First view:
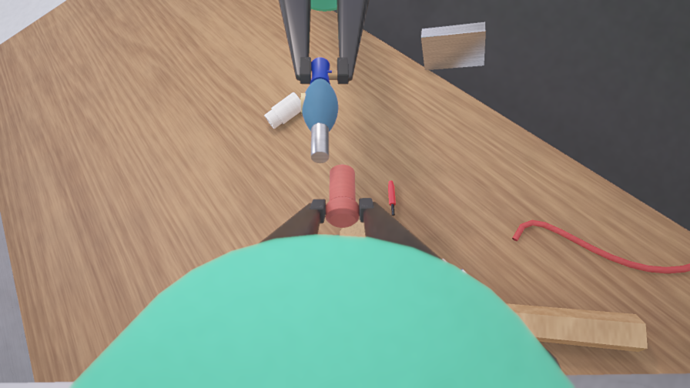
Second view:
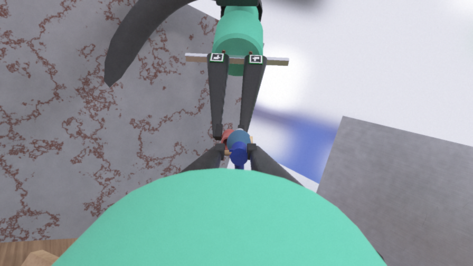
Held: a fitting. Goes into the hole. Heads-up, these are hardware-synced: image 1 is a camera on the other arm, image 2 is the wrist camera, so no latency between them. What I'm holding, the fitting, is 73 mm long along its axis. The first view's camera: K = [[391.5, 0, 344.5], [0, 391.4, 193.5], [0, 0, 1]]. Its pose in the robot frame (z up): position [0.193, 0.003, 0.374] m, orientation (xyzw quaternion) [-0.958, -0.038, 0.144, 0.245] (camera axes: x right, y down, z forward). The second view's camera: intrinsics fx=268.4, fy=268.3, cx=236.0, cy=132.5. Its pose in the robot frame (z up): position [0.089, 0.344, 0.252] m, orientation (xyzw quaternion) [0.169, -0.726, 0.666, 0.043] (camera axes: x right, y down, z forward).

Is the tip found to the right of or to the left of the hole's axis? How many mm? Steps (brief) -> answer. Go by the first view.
Tip at [319, 157], hole at [342, 172]
Gap along the axis ≈ 0.7 mm
Pushed straight in, it lands at [319, 158]
Its miss has a component of 22.5 px left
Scale that way ≈ 2.02 px/mm
Offset = 22.5 / 2.02 = 11.1 mm
So: left, 11.1 mm
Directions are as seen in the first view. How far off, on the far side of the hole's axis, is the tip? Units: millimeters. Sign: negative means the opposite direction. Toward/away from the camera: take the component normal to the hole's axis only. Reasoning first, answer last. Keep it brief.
The first view: tip at [319, 157], hole at [342, 172]
The second view: tip at [239, 133], hole at [227, 143]
Let g be the gap along the axis, d the offset away from the first view's camera, and s the offset to the right in the first view
s ≈ -11.2 mm
In the first view it looks 7.2 mm out along the axis: 0.77 g - 0.64 d - 0.02 s = 7.2
In the second view it looks -12.1 mm out along the axis: 0.27 g + 0.92 d + 0.28 s = -12.1
Solving: g = 0.8 mm, d = -10.0 mm
So: -10.0
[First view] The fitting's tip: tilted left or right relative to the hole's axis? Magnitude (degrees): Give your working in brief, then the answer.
Tip at [319, 157]
50 mm back along its center line: [320, 90]
If it were straight, that would be at [322, 91]
The difference has a component of 2.3 px left
At about 1.78 px/mm, that's 2.3 / 1.78 = 1.3 mm
Its back end leans asin(1.3 / 50) = 1° that way, so its tip points right
So: right, 1°
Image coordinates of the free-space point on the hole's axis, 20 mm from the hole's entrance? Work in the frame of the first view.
[342, 143]
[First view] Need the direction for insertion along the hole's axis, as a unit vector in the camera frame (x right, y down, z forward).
[0.01, 0.80, -0.60]
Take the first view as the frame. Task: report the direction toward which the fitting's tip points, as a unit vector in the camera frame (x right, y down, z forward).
[0.03, 0.81, -0.59]
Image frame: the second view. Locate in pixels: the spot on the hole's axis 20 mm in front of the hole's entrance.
[225, 149]
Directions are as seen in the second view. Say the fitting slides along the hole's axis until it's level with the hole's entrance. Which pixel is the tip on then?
[239, 132]
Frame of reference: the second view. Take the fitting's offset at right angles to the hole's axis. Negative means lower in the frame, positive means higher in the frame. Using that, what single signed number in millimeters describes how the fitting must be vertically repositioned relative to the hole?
-10.1 mm
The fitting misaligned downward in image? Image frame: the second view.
No
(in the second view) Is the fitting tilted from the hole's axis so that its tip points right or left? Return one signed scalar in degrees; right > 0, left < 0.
-1
